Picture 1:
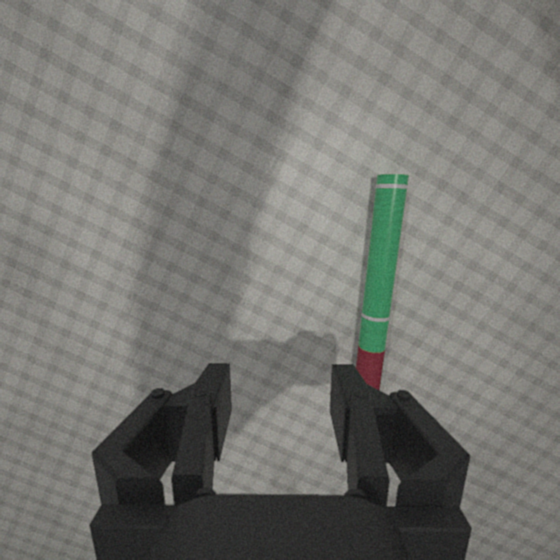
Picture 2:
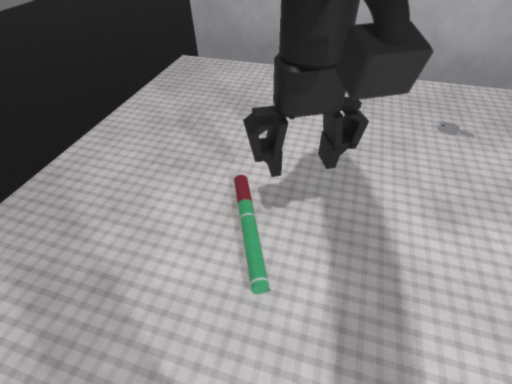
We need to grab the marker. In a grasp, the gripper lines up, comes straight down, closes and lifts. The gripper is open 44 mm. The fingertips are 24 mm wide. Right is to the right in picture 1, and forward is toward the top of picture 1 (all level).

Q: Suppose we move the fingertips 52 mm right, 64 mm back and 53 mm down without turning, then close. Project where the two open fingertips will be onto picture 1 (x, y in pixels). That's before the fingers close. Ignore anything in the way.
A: [326, 424] and [392, 424]

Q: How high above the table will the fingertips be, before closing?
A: 7 mm

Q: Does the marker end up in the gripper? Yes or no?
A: No

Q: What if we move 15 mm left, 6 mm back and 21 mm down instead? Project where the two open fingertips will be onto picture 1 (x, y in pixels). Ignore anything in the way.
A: [209, 372] and [295, 373]

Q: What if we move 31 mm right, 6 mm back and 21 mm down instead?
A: [297, 373] and [383, 374]

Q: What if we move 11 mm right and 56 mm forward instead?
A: [252, 262] and [363, 262]

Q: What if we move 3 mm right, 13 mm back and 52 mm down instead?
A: [249, 354] and [320, 355]

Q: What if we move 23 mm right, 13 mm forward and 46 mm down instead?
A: [282, 320] and [358, 320]

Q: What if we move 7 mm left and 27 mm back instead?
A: [218, 437] and [312, 437]

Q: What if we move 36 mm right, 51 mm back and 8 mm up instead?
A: [310, 494] and [406, 495]

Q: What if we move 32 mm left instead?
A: [158, 386] and [257, 387]
